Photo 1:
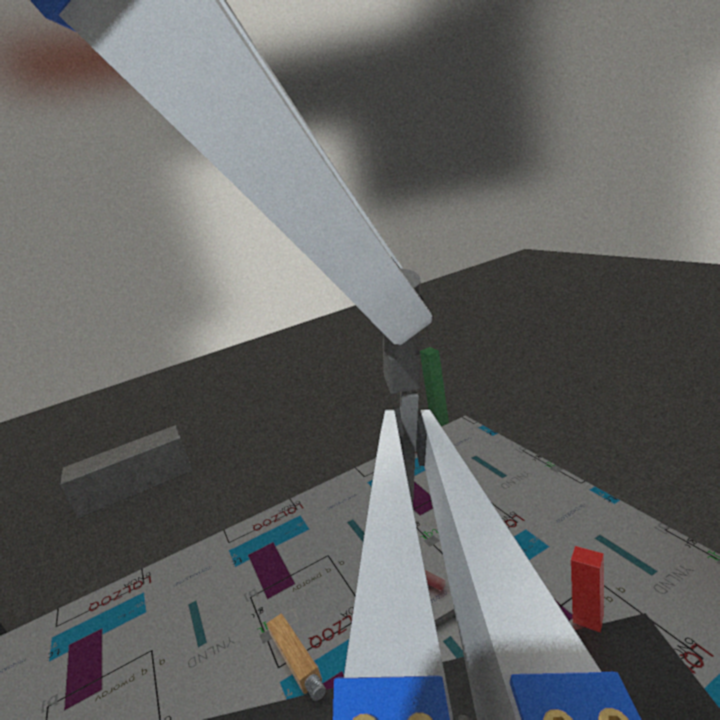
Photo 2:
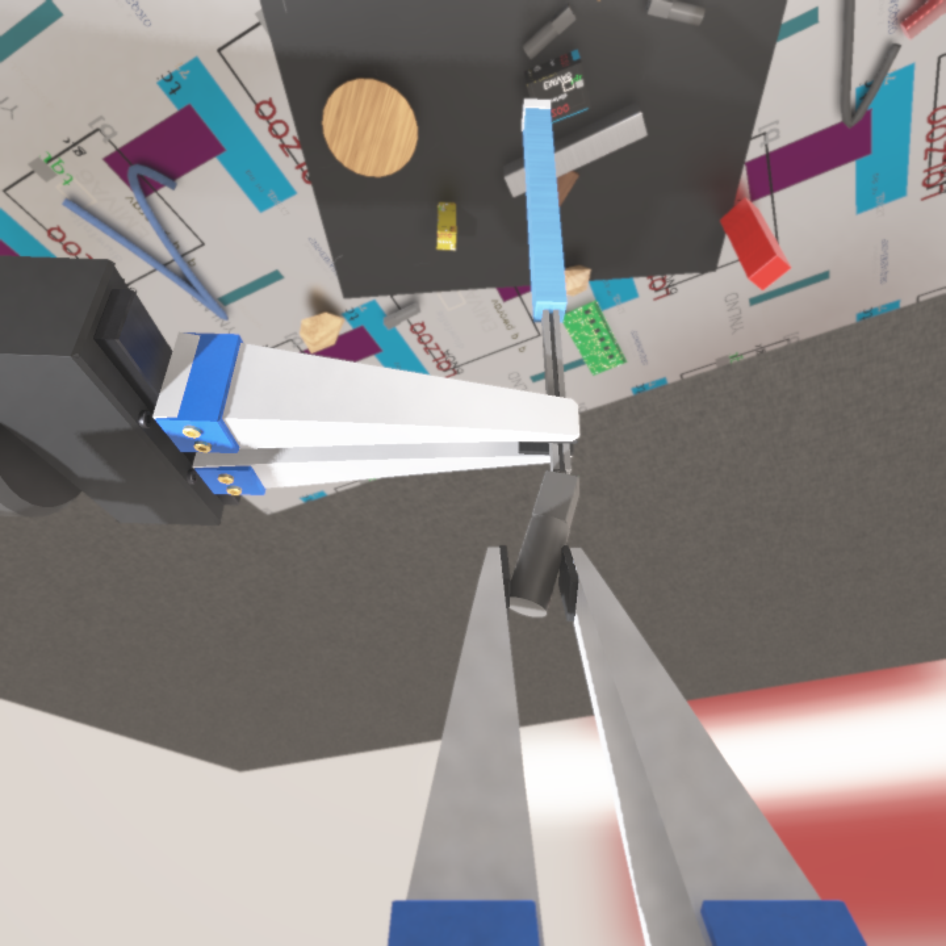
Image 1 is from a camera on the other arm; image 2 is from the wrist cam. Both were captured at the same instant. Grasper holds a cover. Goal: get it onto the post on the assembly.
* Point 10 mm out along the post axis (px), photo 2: (563, 506)
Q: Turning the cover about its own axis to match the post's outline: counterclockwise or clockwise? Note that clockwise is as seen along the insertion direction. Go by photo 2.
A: Clockwise
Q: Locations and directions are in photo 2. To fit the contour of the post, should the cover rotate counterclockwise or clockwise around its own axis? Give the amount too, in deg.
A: Clockwise, 10.3°
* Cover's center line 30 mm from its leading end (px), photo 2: (535, 575)
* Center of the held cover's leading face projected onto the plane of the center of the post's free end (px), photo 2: (562, 470)
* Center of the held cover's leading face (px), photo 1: (401, 381)
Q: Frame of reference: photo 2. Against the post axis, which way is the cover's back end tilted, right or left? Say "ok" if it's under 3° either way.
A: Left
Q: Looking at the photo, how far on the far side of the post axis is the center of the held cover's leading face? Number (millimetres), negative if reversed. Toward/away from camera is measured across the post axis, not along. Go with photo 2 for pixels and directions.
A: -3
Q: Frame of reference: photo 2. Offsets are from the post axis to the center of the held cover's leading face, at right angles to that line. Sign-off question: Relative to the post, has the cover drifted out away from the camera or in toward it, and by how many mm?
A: In toward the camera, 3 mm
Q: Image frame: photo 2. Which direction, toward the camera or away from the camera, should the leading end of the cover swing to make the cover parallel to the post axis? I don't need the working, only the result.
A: Toward
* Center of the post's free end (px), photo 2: (561, 475)
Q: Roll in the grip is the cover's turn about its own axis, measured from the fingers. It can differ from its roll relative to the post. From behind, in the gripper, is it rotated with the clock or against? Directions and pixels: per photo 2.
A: against
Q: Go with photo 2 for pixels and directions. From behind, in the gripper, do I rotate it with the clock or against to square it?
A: with
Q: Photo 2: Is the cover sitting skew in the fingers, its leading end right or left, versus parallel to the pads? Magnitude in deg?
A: Right, 18.3°
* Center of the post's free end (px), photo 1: (409, 391)
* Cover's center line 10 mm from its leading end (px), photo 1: (401, 358)
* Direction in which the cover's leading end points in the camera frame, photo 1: [0.06, 0.75, 0.66]
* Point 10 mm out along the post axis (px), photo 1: (410, 363)
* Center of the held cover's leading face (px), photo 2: (563, 482)
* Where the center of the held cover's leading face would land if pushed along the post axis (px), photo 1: (400, 391)
